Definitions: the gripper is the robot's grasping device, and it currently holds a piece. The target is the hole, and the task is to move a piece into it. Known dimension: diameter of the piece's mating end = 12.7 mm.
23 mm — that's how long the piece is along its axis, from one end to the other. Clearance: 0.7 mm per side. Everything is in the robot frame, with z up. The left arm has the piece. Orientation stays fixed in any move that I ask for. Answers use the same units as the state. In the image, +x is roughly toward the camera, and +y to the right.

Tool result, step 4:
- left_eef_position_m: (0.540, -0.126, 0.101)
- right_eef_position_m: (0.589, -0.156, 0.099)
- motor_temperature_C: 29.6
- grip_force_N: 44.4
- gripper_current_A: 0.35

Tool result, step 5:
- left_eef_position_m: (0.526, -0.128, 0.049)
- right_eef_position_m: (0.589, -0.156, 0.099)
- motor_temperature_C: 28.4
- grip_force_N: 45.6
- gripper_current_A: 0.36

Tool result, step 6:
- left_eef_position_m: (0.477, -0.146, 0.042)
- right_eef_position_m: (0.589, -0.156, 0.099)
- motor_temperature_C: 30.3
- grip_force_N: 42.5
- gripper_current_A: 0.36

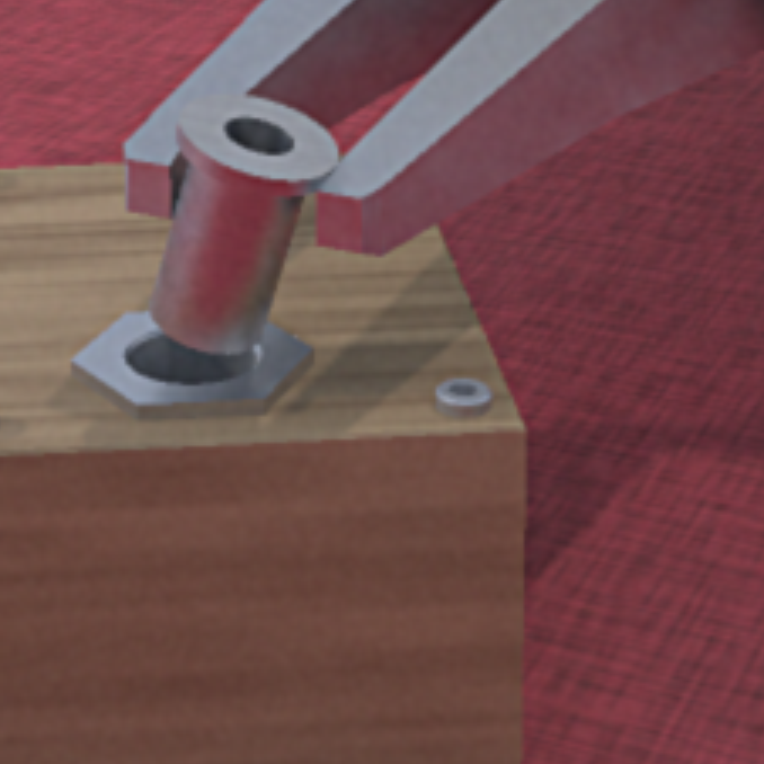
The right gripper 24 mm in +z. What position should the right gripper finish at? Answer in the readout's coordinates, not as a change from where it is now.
(0.589, -0.156, 0.123)
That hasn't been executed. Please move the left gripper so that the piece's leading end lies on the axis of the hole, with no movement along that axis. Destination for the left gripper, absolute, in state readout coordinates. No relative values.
(0.476, -0.147, 0.042)
